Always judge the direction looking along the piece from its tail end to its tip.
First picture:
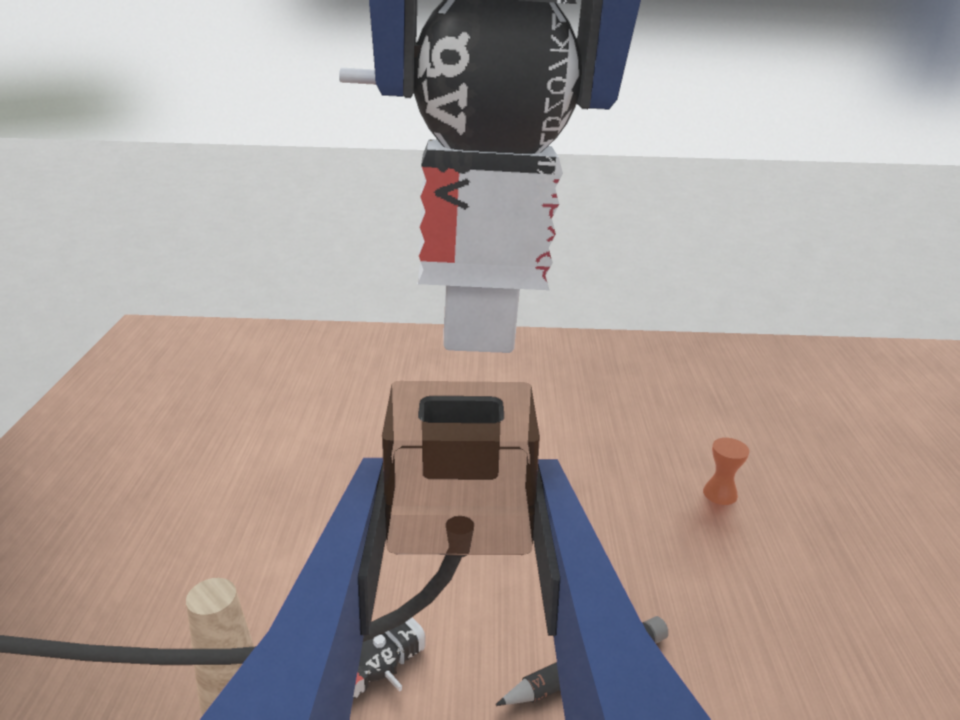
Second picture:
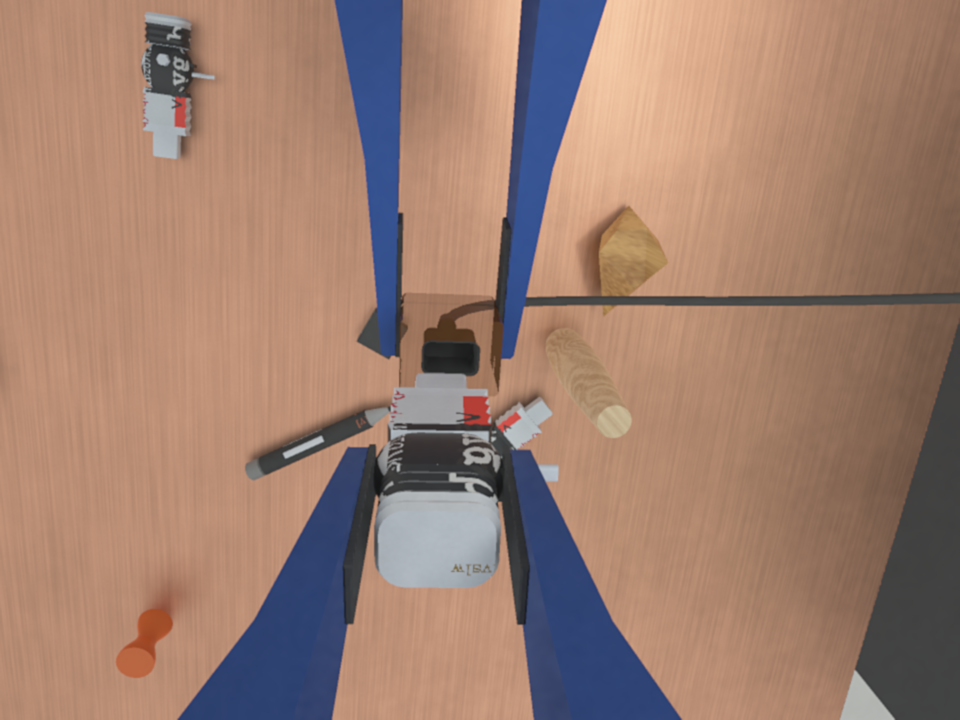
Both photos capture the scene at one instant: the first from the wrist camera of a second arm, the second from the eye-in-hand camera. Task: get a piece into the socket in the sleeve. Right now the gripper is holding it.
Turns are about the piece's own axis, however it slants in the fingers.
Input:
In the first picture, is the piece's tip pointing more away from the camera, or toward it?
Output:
away
